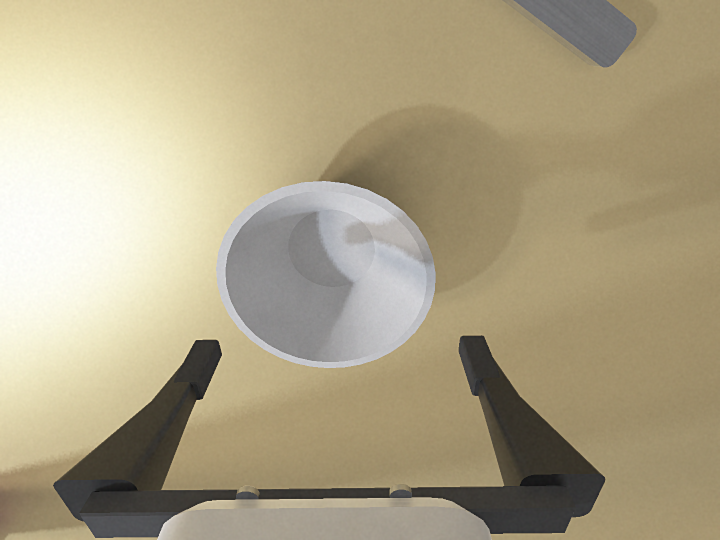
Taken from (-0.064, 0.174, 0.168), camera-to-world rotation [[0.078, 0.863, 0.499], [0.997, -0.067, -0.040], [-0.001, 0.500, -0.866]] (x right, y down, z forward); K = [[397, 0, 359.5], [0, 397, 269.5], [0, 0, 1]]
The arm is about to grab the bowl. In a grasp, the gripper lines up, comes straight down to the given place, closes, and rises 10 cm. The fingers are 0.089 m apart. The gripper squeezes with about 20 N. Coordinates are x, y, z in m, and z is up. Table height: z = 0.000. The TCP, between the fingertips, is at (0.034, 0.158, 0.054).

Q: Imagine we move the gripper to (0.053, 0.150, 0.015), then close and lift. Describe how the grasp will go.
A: It slips out as the fingers close.

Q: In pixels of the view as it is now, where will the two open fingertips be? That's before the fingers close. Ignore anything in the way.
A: (239, 324) and (422, 321)

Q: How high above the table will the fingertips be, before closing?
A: 0.015 m
